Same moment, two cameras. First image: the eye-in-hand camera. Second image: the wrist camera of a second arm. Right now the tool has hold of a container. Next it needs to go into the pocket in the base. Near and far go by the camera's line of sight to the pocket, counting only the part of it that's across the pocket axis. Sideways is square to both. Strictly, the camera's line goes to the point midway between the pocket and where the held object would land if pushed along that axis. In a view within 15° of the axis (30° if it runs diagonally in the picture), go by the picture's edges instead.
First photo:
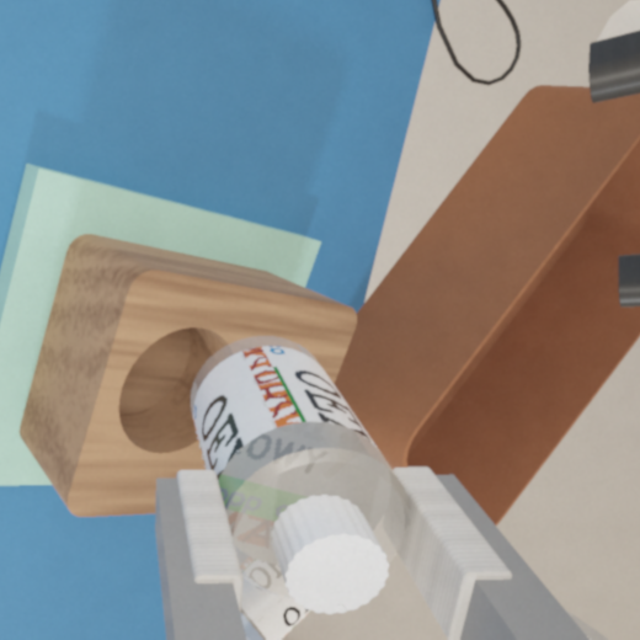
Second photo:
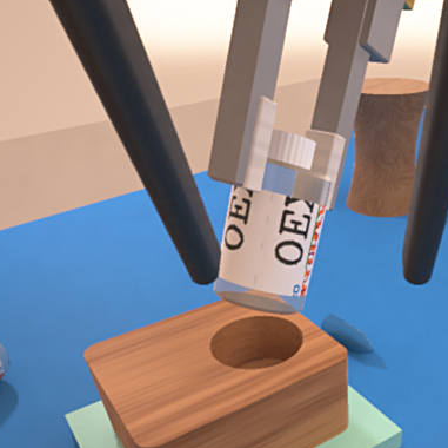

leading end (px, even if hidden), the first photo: (257, 394)
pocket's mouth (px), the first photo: (180, 392)
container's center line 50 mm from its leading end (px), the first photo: (303, 499)
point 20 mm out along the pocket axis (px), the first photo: (213, 419)
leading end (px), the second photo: (258, 302)
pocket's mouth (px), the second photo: (257, 340)
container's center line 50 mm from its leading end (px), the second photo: (280, 192)
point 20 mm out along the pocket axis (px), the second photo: (252, 307)
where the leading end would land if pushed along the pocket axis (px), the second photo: (265, 356)
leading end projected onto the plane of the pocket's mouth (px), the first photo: (200, 355)
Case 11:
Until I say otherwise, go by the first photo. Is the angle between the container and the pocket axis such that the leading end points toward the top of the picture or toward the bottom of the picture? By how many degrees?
up, 17.4°
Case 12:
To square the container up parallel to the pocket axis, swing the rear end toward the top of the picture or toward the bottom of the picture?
up
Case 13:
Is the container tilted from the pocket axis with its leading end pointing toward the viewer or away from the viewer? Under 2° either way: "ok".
away
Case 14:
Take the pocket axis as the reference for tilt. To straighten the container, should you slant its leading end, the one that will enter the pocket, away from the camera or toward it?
toward
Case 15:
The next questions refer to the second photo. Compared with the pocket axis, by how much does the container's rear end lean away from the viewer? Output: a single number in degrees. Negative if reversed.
18.6
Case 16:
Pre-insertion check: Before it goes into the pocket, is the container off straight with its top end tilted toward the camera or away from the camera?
Its top end is tilted 18.6° away from the camera.
